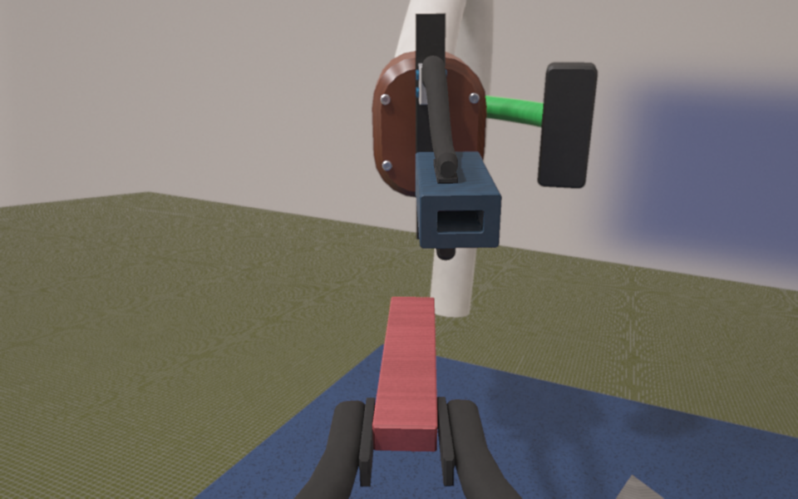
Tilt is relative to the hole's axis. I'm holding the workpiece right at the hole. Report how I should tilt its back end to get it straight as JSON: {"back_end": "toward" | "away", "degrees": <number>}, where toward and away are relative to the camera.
{"back_end": "away", "degrees": 3}
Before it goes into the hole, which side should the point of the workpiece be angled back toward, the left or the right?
It should be angled back toward the left.
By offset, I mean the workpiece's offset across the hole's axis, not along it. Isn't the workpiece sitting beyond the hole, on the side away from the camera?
Yes
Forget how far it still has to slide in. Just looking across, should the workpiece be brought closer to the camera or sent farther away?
closer
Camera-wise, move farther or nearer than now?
Nearer
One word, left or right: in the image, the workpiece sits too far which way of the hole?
left
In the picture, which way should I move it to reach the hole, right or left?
right
